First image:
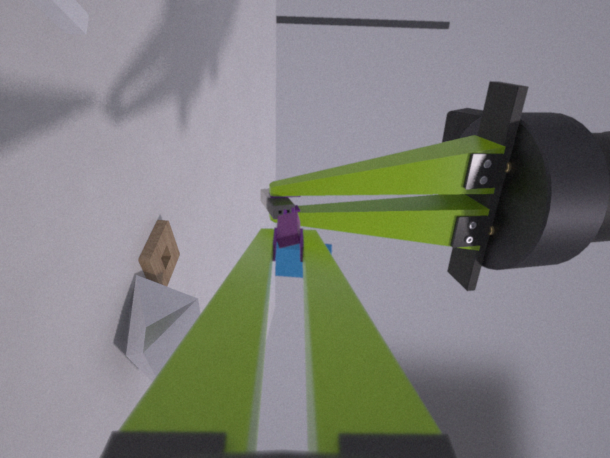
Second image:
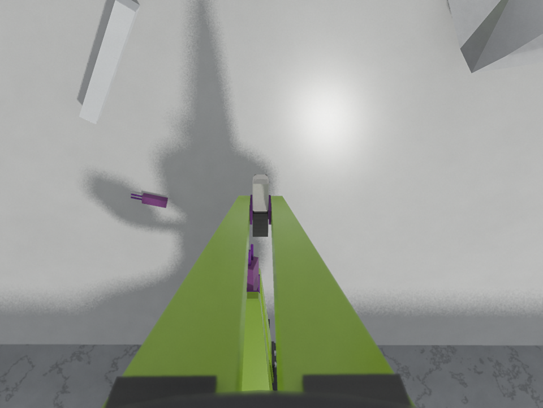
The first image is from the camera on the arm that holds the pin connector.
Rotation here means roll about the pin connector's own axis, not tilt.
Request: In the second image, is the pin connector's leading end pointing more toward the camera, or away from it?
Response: toward
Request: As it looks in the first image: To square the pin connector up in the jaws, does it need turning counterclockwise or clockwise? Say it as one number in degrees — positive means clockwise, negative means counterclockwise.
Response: 17
